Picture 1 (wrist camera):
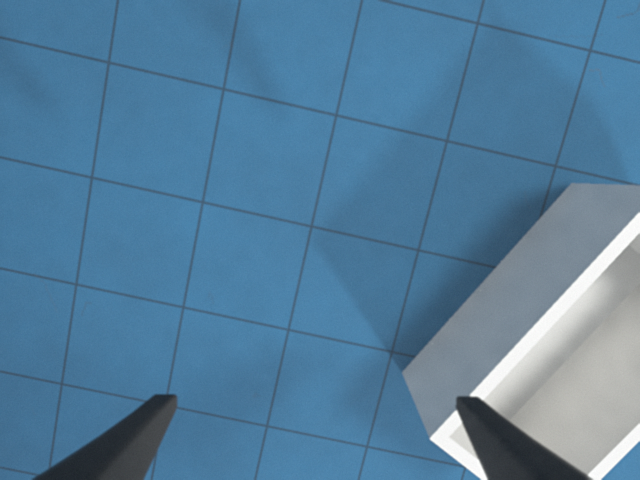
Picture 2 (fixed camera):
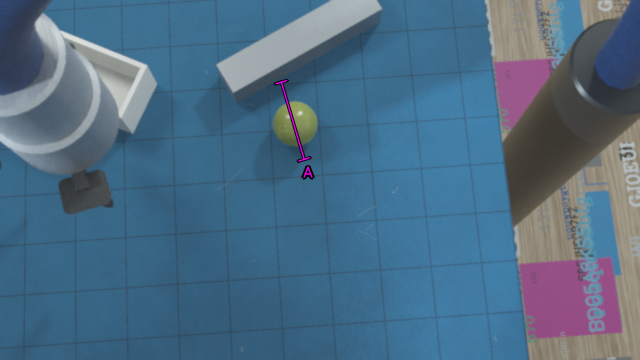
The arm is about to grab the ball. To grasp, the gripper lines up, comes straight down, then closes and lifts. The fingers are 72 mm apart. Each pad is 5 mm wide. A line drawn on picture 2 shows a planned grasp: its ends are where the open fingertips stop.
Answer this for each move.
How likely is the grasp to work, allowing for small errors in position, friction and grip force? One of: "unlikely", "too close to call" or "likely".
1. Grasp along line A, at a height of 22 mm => likely
